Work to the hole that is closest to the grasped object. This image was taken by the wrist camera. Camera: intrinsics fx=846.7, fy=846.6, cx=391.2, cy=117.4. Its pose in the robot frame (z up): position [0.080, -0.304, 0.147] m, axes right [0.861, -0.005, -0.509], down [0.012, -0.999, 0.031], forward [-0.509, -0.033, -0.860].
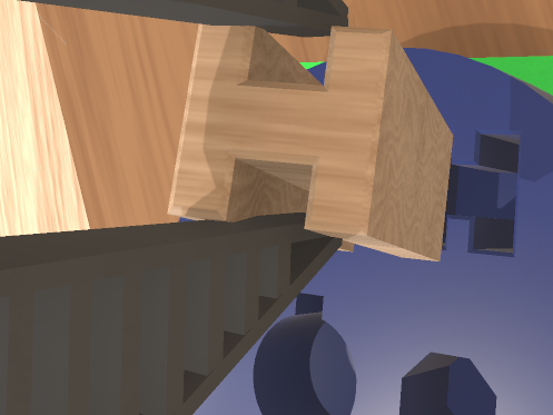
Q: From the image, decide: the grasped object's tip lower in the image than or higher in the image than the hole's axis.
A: Lower
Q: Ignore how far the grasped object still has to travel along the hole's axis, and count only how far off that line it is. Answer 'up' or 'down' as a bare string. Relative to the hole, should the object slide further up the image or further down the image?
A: up
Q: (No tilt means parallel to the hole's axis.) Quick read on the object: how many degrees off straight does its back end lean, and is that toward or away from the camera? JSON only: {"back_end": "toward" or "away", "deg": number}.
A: {"back_end": "toward", "deg": 19}
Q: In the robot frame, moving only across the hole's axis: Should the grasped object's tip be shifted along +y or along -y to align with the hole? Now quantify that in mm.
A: 2.8 mm +y
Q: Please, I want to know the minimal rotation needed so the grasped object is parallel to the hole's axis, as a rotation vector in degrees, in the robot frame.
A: [5, -19, 3]
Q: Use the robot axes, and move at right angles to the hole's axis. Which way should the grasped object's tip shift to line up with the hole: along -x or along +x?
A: -x
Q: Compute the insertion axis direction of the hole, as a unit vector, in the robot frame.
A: [0.00, -0.16, -0.99]
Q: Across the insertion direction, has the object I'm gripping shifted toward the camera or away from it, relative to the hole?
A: It has shifted toward the camera.
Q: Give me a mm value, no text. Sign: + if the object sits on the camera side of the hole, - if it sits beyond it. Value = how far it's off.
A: 1.6
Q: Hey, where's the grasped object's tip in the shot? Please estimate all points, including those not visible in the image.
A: (385, 192)
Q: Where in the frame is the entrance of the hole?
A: (461, 189)
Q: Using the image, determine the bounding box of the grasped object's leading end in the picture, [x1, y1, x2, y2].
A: [323, 132, 448, 254]
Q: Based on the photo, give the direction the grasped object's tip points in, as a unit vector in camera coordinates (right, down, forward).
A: [0.18, 0.21, 0.96]
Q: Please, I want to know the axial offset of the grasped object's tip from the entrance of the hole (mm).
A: 40.0
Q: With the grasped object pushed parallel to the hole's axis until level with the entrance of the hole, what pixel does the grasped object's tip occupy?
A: (465, 201)
